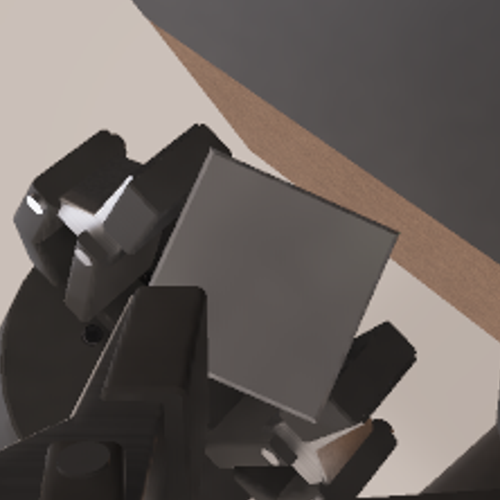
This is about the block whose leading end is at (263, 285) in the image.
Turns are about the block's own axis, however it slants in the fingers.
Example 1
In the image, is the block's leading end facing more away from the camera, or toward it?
toward

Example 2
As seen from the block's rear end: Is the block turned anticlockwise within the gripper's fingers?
no

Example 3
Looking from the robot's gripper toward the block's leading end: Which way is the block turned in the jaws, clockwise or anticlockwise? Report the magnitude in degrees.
23 deg clockwise
